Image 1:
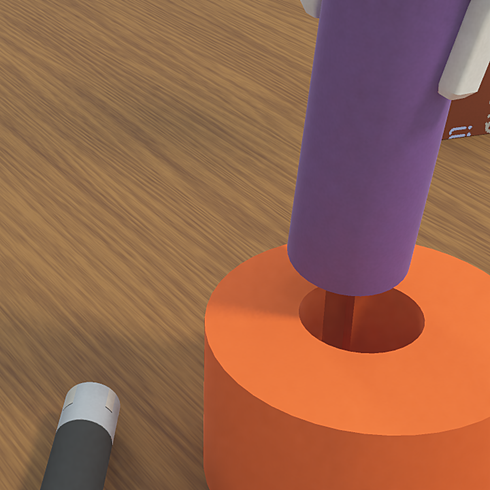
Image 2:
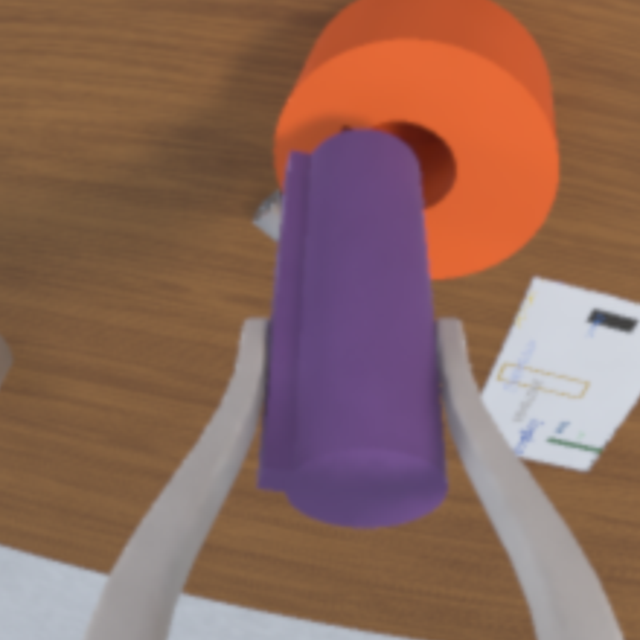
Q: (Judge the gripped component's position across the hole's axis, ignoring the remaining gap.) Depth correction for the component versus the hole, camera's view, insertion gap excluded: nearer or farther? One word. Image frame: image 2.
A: farther
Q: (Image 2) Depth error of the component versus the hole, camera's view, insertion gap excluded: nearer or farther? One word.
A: nearer
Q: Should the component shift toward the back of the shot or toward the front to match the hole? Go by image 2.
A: Toward the back
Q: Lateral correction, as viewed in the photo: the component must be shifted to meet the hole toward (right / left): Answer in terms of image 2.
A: Right
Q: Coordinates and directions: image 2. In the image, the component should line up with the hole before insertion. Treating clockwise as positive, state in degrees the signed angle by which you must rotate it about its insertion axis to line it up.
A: +13°
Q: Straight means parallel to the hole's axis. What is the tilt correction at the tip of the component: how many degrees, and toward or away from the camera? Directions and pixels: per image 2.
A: 3° away from the camera
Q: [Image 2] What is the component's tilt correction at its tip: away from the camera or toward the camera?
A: The tip needs 3° away from the camera.
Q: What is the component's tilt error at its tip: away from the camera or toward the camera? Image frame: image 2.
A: The tip is off by 3° toward the camera.
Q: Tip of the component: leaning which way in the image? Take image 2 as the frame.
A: Left
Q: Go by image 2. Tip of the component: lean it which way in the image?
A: Right
